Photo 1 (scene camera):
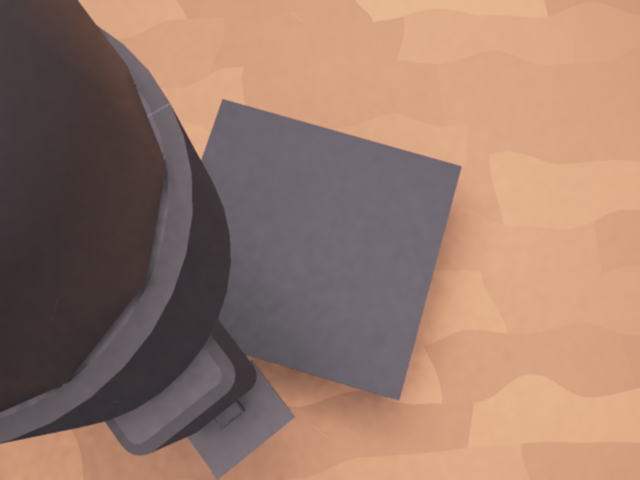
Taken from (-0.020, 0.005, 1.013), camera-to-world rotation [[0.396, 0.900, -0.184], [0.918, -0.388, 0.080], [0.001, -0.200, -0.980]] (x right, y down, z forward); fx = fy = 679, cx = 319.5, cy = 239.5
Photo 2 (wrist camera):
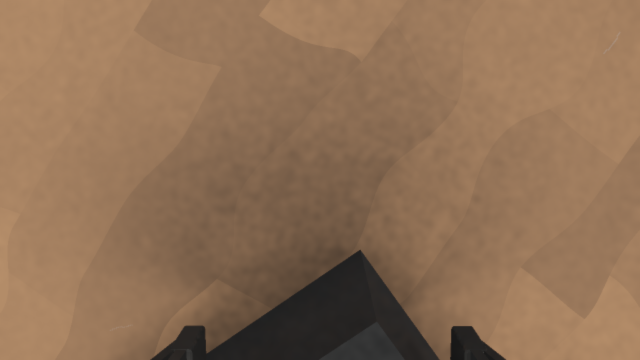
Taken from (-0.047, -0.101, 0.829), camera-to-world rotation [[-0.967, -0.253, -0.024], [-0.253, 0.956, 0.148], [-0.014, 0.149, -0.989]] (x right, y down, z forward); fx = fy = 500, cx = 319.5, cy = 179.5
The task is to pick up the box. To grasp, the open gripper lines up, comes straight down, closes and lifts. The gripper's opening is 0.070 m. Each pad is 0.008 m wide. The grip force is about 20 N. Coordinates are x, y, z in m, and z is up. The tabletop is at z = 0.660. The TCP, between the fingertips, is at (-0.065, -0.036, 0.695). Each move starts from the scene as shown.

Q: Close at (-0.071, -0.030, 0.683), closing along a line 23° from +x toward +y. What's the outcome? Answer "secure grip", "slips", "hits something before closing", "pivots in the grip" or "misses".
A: hits something before closing

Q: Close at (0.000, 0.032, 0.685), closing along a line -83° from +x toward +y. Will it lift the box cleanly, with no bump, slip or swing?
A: No.

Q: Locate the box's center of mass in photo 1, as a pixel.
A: (307, 254)
